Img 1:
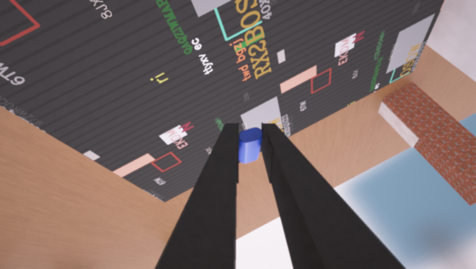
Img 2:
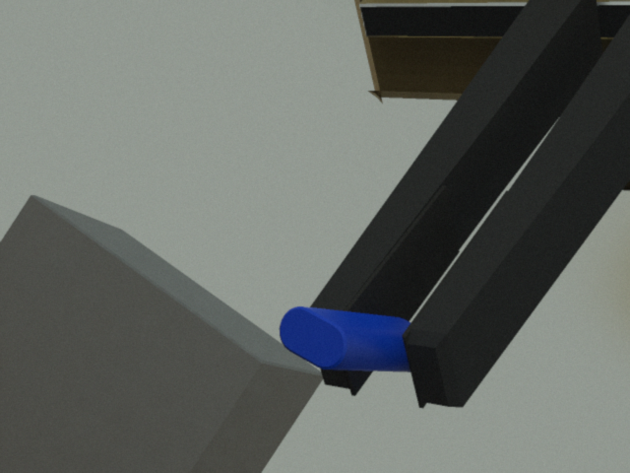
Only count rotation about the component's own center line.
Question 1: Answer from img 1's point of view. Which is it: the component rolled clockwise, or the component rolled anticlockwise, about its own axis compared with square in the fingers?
anticlockwise
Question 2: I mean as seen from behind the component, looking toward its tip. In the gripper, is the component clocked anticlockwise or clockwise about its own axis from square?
anticlockwise
